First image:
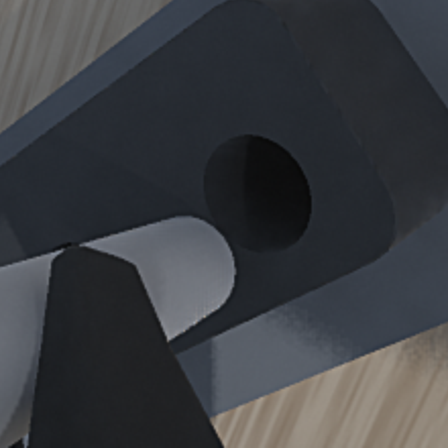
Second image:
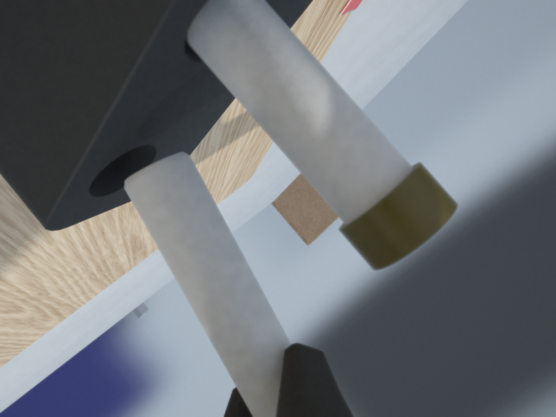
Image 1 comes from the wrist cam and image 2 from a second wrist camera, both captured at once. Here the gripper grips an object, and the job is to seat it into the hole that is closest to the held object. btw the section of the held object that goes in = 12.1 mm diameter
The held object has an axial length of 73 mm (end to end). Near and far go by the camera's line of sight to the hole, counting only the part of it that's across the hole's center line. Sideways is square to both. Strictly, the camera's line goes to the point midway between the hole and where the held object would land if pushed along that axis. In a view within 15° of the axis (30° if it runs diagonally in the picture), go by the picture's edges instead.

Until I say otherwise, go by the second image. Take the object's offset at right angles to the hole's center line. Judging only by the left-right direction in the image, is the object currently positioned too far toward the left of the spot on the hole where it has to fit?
No
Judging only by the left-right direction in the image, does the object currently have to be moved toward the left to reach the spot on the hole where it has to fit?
Yes
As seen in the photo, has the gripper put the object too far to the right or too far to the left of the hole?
It has put it too far to the right.
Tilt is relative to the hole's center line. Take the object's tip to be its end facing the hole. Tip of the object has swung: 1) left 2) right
2
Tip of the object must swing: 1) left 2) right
1
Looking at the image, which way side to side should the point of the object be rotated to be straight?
Left
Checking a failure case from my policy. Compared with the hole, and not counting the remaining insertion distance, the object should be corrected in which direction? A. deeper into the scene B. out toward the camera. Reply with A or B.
A
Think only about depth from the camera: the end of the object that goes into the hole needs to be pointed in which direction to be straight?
Away from the camera
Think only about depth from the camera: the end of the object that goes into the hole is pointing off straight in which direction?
Toward the camera
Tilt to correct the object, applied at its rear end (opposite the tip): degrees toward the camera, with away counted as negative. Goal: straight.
12.0°
